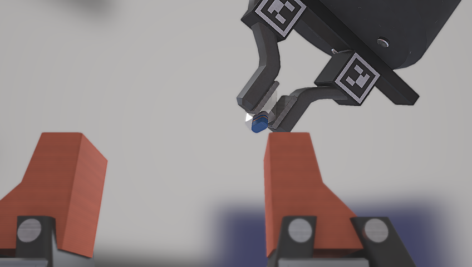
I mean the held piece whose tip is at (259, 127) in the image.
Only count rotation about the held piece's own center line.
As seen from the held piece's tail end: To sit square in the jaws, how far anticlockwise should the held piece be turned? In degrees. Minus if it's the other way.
-16
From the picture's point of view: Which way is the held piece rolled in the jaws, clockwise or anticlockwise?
clockwise
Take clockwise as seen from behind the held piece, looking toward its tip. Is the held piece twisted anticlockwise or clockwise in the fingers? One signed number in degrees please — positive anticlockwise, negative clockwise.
16
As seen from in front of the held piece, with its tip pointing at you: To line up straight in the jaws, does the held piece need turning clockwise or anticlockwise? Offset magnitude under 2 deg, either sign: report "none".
anticlockwise
